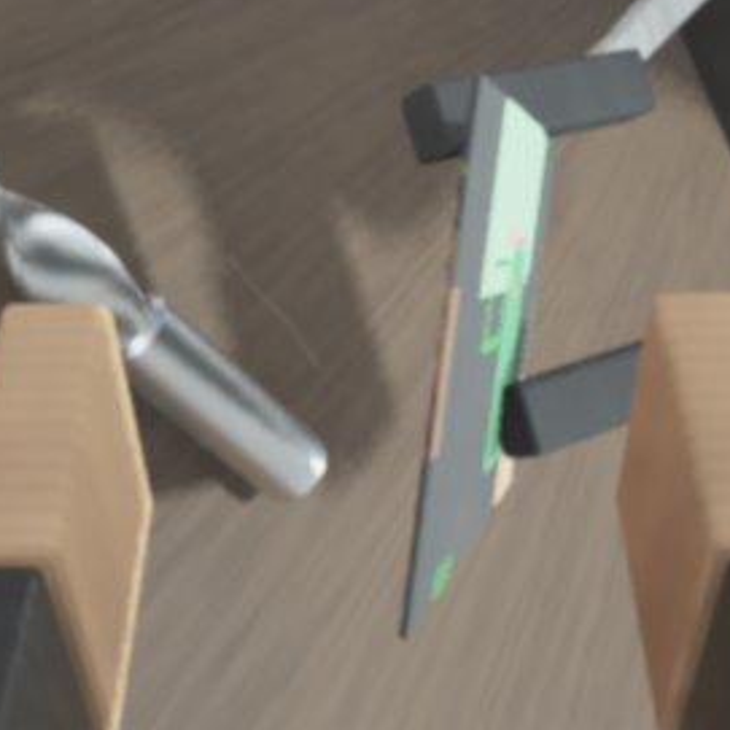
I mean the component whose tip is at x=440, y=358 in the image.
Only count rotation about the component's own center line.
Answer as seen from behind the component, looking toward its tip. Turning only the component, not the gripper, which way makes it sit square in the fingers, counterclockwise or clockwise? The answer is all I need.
clockwise

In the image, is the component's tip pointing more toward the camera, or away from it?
toward

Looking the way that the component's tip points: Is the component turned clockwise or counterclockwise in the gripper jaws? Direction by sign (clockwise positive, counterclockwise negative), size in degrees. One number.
-24
